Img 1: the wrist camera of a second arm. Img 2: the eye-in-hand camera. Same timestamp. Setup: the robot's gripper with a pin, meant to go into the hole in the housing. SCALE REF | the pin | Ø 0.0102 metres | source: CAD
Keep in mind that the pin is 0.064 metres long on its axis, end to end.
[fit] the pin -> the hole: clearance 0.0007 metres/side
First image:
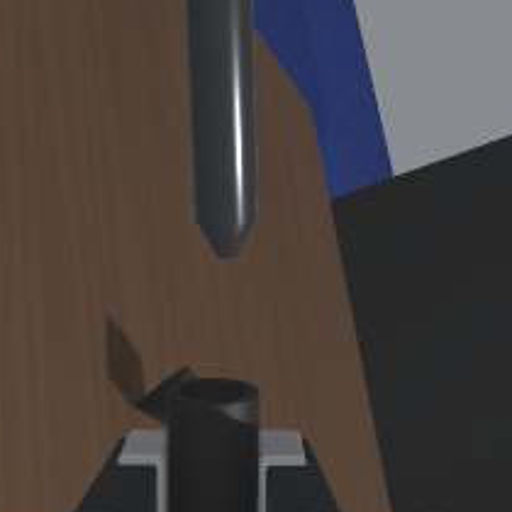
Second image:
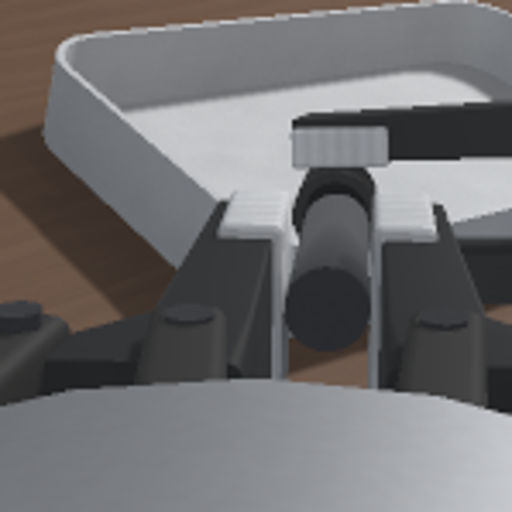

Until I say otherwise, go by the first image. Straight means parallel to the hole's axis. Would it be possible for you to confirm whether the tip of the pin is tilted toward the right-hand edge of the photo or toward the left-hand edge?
It is tilted toward the right-hand edge.
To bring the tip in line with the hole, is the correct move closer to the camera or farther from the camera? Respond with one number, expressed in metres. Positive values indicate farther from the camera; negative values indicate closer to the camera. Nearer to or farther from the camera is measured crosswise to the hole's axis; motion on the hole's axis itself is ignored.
+0.0009
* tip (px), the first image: x=227, y=257
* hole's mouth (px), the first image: x=213, y=390
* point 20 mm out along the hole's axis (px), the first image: x=213, y=272
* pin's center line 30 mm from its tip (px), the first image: x=220, y=61
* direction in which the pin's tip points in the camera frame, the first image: [0.03, 0.96, 0.28]
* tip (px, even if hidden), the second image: x=337, y=219
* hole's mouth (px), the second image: x=335, y=215
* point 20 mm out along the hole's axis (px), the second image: x=332, y=230
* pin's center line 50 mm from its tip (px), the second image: x=330, y=283
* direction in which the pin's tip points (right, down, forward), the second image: [-0.03, -0.08, 1.00]
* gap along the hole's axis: 0.0226 m
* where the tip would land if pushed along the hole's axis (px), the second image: x=339, y=203
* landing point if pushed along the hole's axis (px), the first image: x=226, y=392
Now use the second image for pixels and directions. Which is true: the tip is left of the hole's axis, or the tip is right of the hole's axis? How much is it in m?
right, 0.0008 m
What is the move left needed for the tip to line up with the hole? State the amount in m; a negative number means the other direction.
+0.0008
